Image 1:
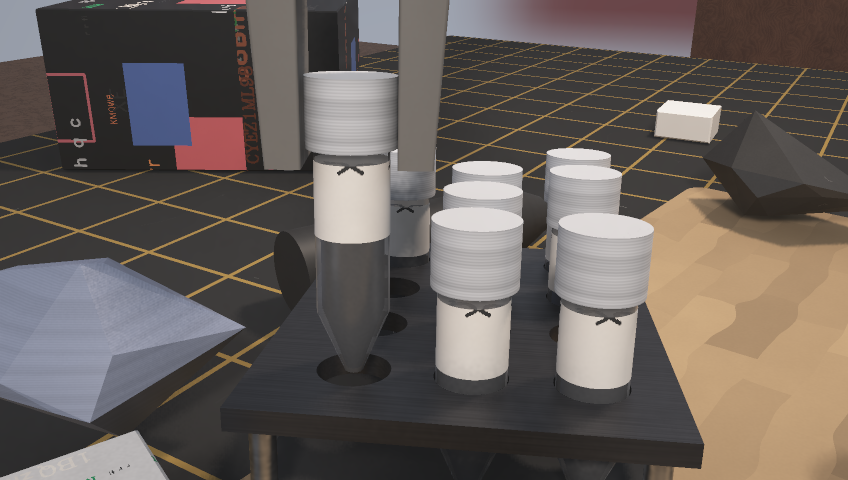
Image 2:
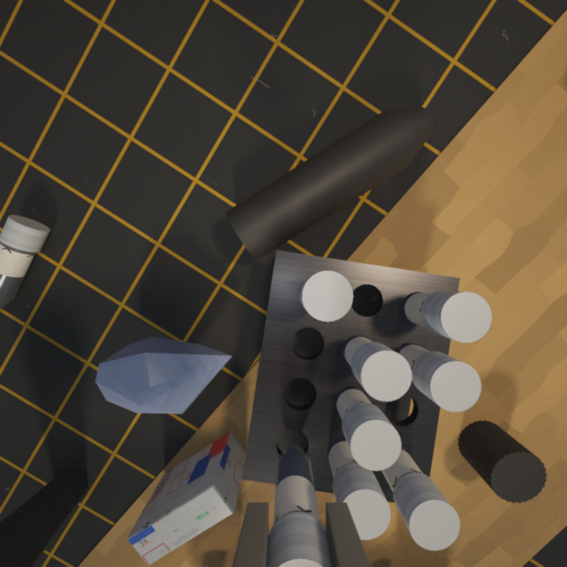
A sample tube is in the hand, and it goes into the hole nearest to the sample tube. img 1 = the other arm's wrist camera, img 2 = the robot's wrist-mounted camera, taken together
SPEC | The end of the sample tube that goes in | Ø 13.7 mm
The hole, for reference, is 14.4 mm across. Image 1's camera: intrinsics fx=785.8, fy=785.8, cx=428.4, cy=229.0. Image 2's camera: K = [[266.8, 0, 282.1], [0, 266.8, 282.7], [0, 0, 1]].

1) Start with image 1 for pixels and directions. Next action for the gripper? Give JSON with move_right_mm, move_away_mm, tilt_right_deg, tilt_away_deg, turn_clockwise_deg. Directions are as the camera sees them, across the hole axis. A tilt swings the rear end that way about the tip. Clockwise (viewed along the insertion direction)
{"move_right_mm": 0.0, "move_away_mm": 0.3, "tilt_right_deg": 0, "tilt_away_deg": 0, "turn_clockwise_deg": 0}

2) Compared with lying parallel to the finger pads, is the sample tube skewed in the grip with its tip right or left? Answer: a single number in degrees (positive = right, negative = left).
0
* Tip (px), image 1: x=354, y=368
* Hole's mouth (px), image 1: x=354, y=368
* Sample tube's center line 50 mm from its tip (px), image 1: x=351, y=108
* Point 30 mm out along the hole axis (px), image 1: x=352, y=219
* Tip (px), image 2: x=292, y=446
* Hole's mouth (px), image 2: x=292, y=445
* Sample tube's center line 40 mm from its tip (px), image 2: x=297, y=530
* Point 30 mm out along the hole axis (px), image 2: x=295, y=501
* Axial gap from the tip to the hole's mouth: 0.2 mm
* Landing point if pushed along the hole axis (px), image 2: x=292, y=446
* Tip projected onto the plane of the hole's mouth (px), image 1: x=354, y=369
